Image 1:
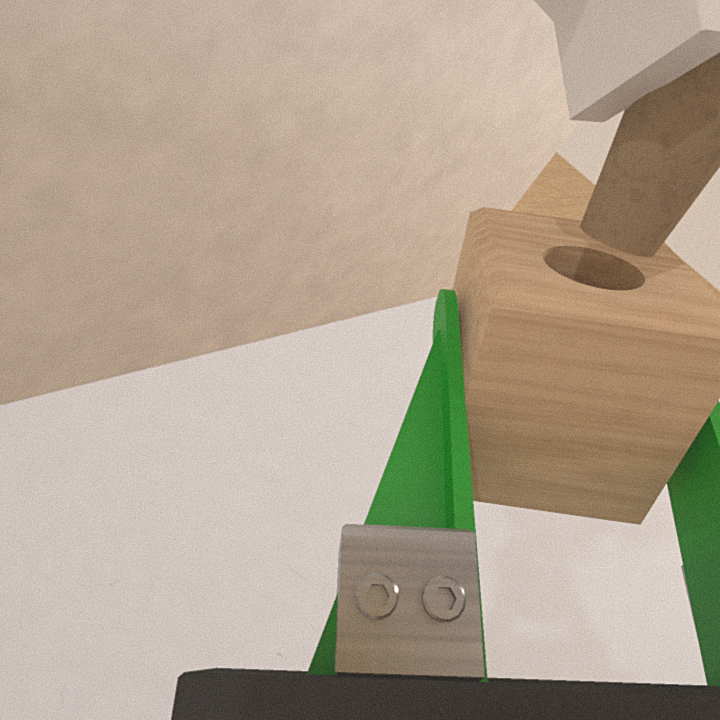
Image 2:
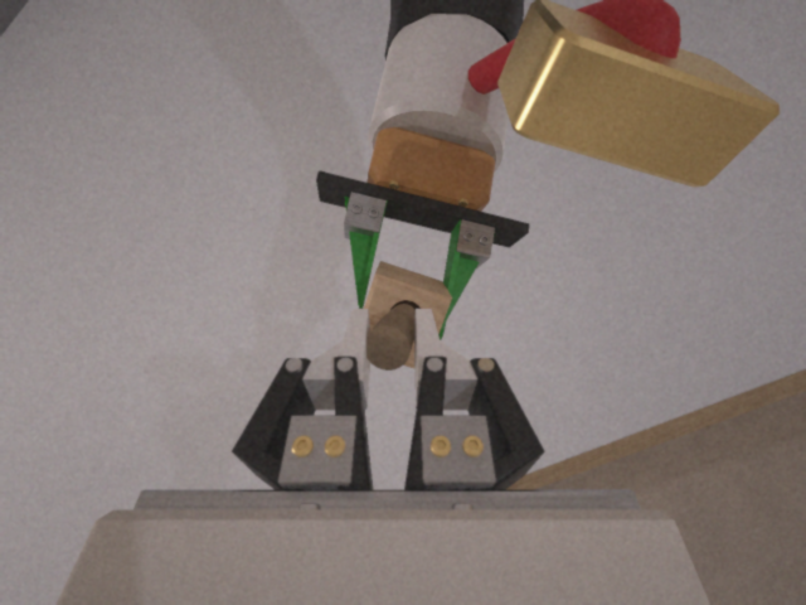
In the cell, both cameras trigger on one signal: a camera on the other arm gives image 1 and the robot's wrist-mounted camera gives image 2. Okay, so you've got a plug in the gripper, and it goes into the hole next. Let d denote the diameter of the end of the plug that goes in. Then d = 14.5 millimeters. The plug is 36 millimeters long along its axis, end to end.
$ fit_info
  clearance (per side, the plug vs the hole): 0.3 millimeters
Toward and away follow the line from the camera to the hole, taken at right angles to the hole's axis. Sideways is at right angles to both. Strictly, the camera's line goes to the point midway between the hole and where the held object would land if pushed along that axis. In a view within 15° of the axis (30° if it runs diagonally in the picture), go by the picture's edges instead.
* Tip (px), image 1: (616, 240)
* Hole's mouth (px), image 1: (592, 266)
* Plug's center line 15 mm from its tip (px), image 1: (675, 132)
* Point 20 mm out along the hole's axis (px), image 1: (646, 126)
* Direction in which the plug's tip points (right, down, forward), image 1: [-0.26, 0.81, 0.53]
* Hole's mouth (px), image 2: (405, 316)
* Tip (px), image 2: (404, 316)
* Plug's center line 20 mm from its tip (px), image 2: (395, 332)
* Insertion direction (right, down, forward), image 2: [0.00, -0.24, 0.97]
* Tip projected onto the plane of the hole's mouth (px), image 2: (404, 313)
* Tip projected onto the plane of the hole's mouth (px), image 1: (603, 271)

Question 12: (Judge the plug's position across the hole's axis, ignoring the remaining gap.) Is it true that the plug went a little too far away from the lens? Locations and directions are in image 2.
No

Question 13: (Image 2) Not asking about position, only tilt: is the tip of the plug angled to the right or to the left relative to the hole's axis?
Right

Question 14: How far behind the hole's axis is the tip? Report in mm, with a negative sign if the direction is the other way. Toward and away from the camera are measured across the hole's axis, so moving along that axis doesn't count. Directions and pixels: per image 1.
-0.7

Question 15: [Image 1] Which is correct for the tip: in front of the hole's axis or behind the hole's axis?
In front
